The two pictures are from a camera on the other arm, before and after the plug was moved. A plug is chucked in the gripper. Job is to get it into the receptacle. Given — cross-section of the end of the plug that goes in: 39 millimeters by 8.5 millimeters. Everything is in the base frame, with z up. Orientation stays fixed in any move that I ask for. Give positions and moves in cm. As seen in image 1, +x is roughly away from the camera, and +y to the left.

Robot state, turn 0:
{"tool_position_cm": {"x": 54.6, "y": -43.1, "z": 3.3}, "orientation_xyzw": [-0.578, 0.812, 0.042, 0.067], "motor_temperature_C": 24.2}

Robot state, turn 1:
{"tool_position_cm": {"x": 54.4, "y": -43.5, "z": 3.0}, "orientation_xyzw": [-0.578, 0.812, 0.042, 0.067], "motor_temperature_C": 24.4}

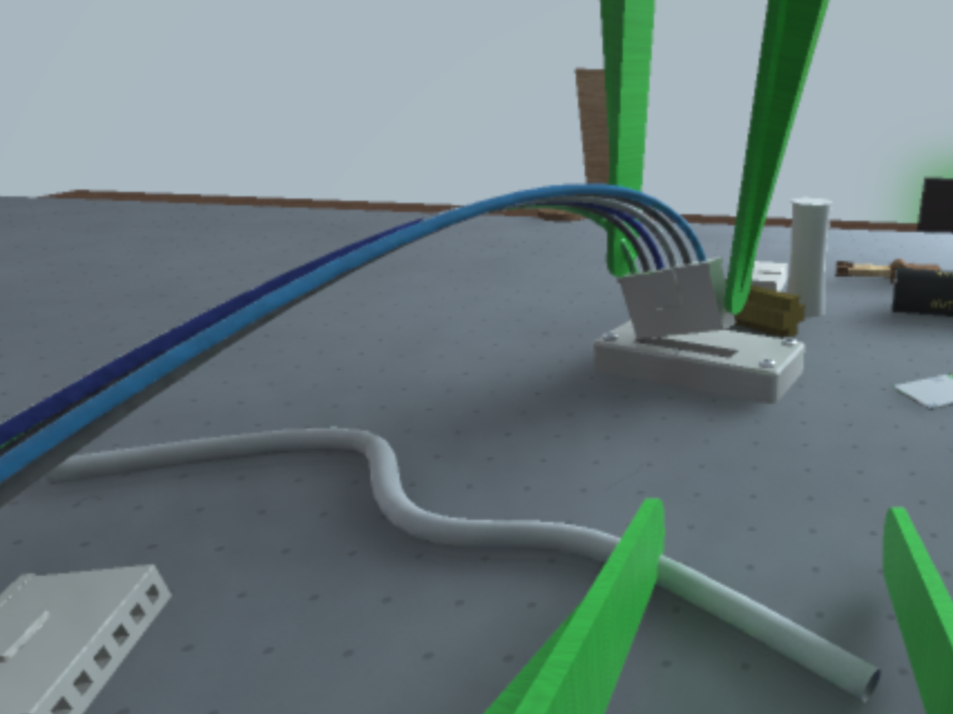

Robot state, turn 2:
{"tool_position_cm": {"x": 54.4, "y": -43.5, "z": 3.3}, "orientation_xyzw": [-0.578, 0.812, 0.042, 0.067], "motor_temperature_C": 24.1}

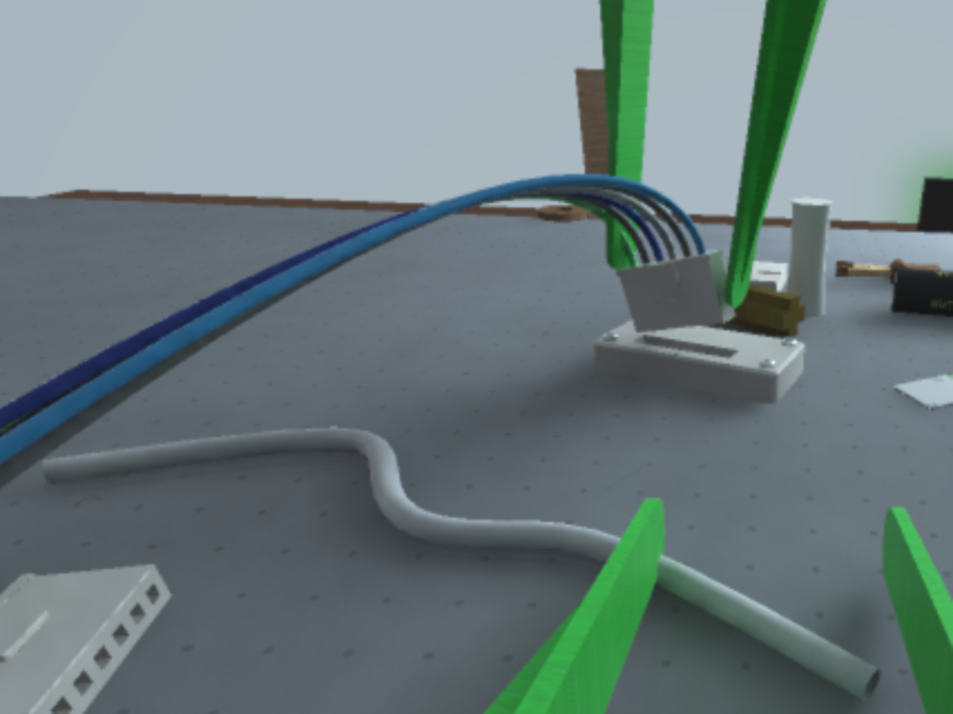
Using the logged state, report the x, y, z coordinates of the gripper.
{"x": 54.4, "y": -43.5, "z": 3.3}

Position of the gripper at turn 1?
{"x": 54.4, "y": -43.5, "z": 3.0}
